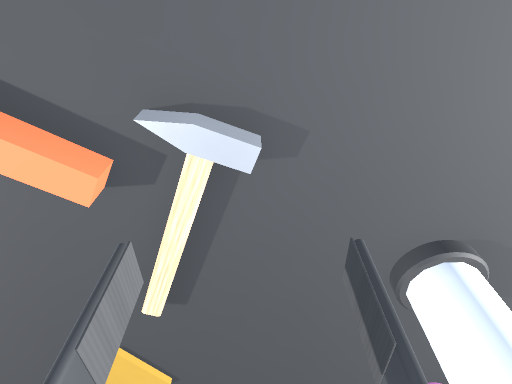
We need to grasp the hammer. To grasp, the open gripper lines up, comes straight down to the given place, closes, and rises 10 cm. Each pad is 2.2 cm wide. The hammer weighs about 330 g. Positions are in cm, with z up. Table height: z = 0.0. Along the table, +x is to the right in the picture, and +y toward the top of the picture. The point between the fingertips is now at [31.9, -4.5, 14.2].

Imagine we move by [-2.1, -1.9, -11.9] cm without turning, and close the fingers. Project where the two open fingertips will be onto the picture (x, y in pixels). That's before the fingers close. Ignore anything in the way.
[165, 163] and [272, 161]

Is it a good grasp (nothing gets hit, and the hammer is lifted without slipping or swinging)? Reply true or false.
false
